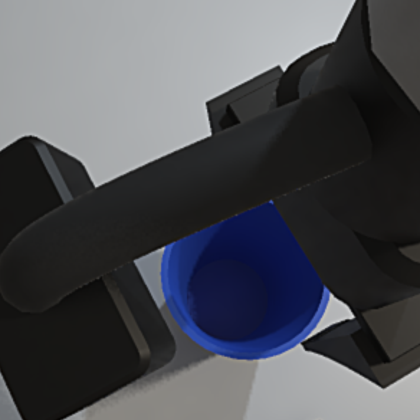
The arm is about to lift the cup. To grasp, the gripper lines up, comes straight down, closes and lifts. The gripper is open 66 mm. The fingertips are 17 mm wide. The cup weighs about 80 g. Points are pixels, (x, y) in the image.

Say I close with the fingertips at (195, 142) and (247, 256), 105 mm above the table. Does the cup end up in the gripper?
No.
